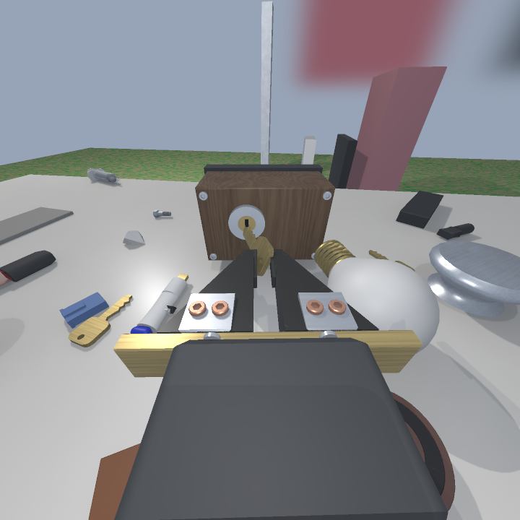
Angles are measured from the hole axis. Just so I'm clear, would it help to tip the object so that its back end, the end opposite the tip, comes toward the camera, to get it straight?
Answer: No
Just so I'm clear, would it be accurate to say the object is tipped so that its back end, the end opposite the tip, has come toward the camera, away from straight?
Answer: Yes
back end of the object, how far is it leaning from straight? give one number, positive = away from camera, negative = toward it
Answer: -2.0°
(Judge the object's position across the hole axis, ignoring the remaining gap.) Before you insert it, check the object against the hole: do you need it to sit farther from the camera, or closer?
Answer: Farther
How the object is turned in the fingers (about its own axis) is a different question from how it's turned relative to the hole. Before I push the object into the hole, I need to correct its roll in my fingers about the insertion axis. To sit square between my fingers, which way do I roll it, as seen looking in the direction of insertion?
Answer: Counterclockwise
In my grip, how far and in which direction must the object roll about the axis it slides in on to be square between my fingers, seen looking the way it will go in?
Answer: 23.4° counterclockwise
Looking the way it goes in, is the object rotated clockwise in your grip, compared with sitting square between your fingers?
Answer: Yes
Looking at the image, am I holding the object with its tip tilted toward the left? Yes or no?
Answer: Yes
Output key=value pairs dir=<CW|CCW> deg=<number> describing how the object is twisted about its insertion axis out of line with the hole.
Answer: dir=CW deg=23.4
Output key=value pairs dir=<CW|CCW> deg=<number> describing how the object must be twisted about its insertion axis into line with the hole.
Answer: dir=CCW deg=23.4
